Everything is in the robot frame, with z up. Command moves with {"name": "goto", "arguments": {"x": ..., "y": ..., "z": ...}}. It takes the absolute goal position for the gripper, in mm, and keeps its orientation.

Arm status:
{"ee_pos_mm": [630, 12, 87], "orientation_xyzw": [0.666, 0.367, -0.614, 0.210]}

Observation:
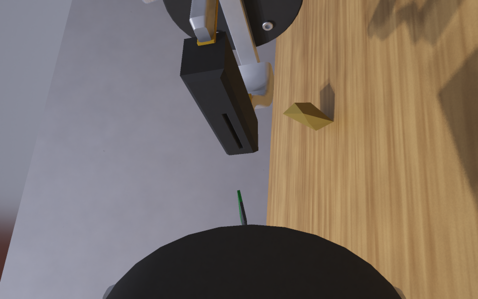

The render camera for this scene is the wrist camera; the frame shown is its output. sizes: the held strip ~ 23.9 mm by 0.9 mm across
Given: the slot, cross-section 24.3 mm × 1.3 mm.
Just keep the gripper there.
{"name": "goto", "arguments": {"x": 630, "y": 12, "z": 87}}
